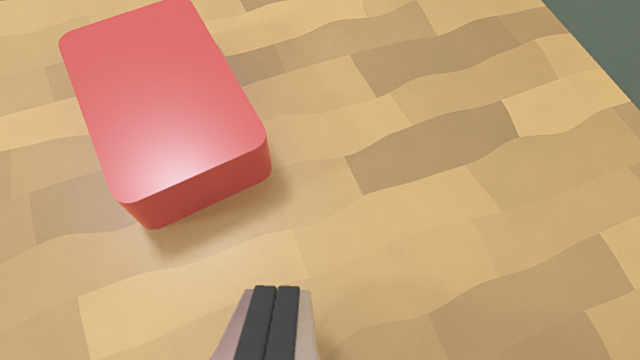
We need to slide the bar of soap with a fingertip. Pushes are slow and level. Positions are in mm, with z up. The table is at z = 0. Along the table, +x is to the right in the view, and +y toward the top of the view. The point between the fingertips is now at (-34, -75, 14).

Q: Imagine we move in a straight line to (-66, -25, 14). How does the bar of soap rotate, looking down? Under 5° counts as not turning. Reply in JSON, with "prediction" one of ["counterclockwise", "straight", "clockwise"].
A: {"prediction": "straight"}
